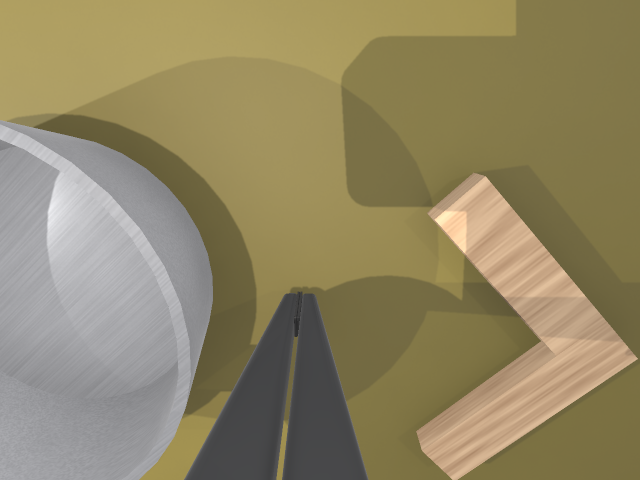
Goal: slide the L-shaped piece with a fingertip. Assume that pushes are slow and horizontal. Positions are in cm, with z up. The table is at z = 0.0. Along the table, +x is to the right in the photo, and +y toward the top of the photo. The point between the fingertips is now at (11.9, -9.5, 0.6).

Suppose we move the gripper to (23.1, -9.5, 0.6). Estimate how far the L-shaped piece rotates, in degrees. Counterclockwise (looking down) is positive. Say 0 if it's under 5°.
-36
